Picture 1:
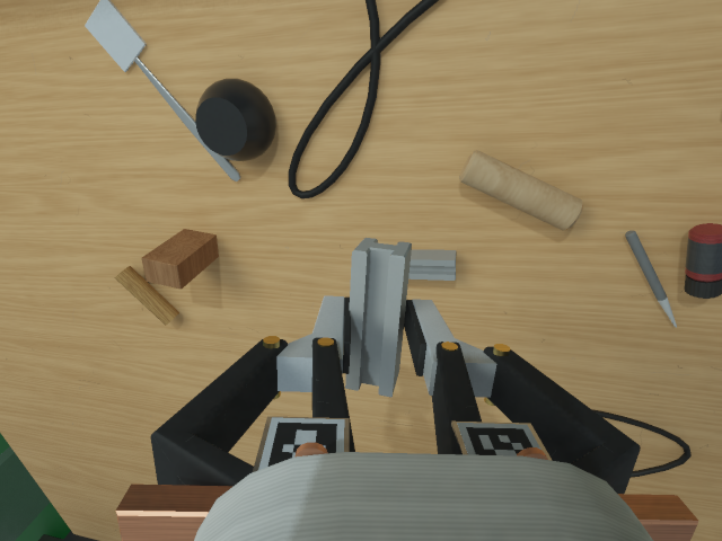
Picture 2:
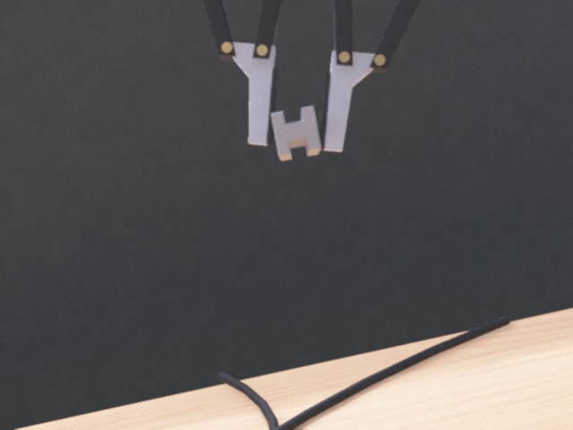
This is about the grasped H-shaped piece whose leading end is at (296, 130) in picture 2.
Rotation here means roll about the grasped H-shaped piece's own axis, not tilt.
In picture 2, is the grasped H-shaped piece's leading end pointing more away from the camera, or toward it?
toward
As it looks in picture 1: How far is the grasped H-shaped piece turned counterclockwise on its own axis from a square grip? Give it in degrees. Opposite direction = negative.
-15
